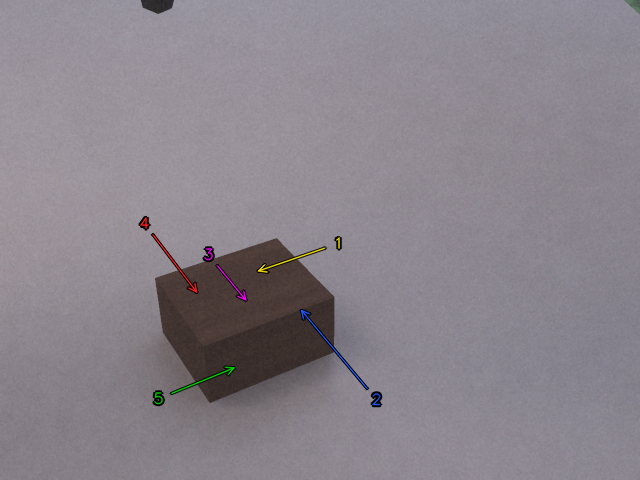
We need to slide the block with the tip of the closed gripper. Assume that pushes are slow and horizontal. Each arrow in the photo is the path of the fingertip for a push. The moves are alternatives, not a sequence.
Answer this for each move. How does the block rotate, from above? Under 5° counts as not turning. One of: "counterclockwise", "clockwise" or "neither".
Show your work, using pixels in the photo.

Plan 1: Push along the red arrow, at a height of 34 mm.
Center of mass: (245, 315)
Path: (152, 234) to (196, 291)
Looking along the push, its line passes 21 mm right of the center of mass.
Pushing on the right turns it counterclockwise.
Answer: counterclockwise

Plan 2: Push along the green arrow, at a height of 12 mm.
Center of mass: (245, 315)
Path: (171, 393) to (233, 367)
Looking along the push, its line passes 26 mm right of the center of mass.
Pushing on the right turns it counterclockwise.
Answer: counterclockwise
